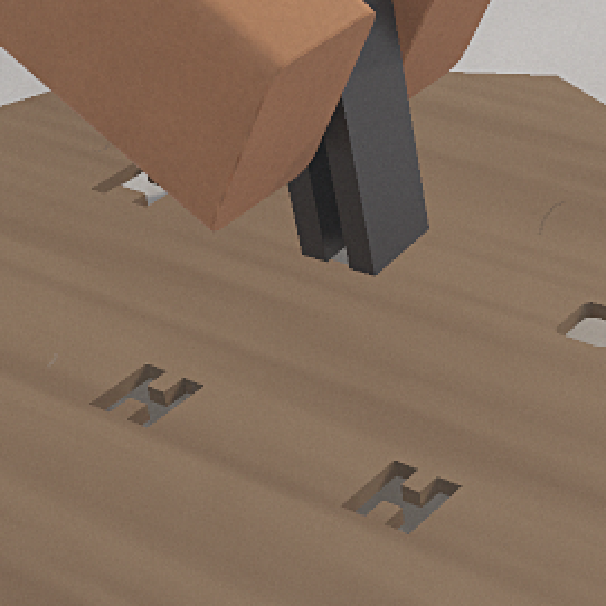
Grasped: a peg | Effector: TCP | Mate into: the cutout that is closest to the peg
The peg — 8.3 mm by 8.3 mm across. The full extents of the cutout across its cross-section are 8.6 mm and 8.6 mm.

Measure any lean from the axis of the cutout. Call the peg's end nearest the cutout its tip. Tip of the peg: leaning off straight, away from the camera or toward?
Away

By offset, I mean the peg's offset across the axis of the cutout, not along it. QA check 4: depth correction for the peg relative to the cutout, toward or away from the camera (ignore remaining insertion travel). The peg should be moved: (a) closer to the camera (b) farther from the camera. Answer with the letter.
a

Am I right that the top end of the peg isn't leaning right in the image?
Yes

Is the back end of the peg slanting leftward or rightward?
It slants leftward.
